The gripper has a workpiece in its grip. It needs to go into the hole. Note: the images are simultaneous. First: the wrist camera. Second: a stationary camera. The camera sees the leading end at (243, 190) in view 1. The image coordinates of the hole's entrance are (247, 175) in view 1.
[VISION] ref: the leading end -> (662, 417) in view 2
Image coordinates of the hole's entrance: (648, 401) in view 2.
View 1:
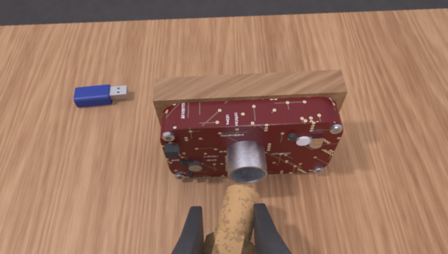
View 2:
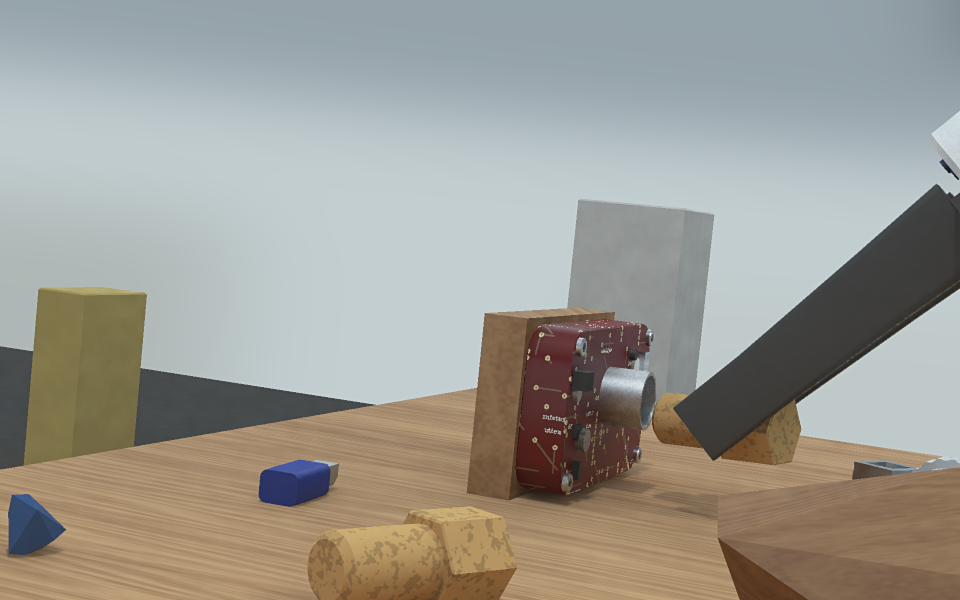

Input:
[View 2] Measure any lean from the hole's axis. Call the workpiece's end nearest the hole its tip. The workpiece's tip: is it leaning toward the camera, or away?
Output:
away
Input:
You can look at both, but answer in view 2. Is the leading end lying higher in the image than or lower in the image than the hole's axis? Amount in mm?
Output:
lower, 5 mm
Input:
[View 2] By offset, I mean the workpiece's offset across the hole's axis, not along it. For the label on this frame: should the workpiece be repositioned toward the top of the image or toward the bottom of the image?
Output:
Top
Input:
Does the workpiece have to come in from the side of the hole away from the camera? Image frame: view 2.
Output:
No
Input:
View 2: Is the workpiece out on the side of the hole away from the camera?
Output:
No
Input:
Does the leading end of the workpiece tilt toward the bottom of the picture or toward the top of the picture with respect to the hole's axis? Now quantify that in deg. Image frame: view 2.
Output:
down, 2 degrees
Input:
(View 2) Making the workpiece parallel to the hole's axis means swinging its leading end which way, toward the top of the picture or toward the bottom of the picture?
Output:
up
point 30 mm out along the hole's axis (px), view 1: (252, 232)
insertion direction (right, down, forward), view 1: [-0.04, -0.83, 0.56]
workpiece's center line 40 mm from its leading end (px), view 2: (764, 429)
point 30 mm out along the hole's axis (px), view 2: (731, 413)
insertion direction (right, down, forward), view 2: [-0.92, -0.11, 0.37]
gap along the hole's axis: 6 mm
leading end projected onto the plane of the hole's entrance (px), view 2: (645, 415)
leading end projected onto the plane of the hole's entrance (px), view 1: (242, 179)
